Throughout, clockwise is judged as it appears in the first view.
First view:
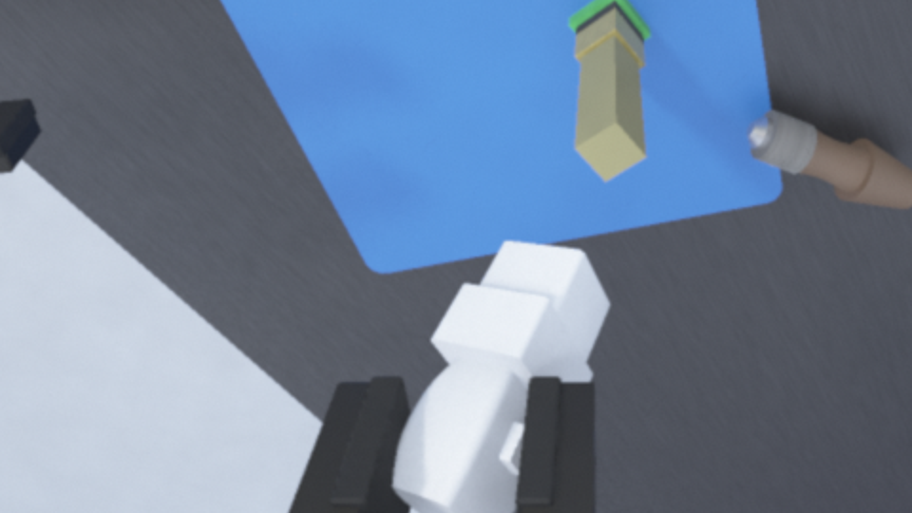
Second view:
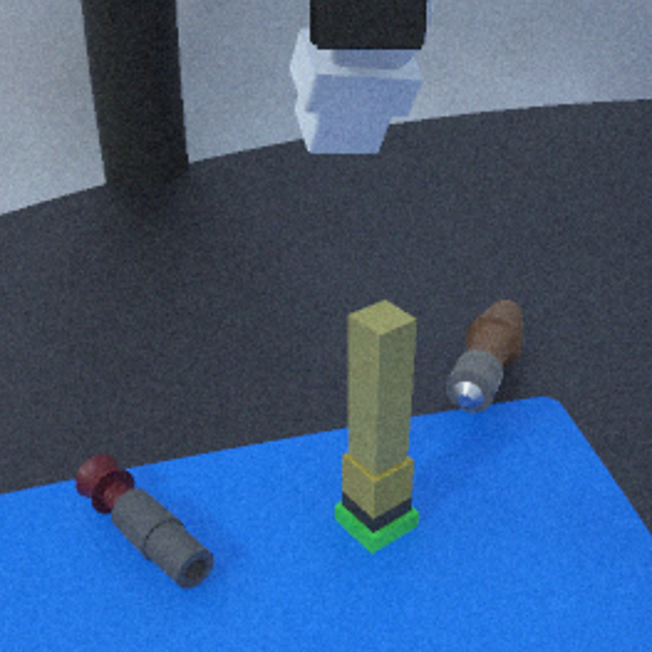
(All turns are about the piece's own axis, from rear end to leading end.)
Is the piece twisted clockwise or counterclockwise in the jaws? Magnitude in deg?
counterclockwise, 18 deg
